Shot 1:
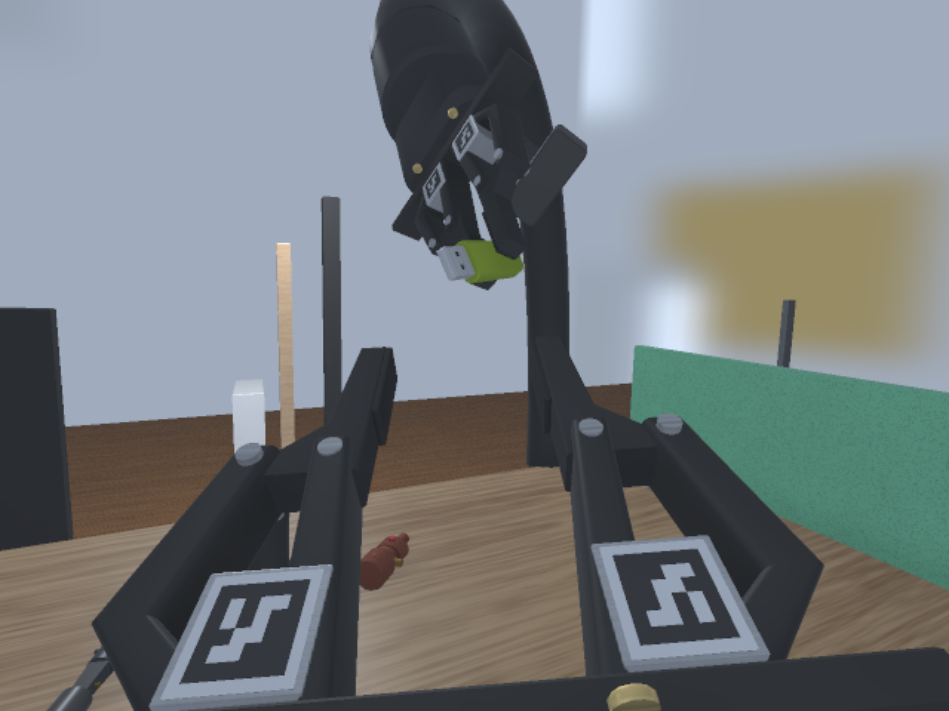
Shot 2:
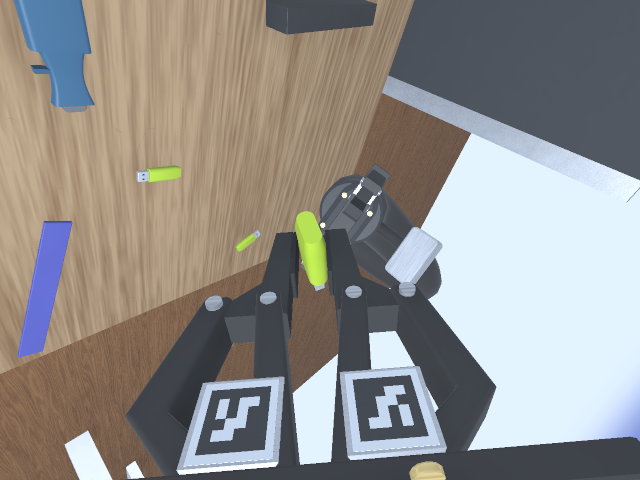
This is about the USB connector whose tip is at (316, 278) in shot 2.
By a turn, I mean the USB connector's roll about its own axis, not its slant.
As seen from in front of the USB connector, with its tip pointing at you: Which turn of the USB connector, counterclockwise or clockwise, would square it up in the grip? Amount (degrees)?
counterclockwise, 17°
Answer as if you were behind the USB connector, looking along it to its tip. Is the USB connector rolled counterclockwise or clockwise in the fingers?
counterclockwise
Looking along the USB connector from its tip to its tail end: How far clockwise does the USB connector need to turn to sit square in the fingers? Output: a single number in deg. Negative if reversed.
-17
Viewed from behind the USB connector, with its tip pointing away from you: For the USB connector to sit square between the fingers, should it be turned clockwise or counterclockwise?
clockwise
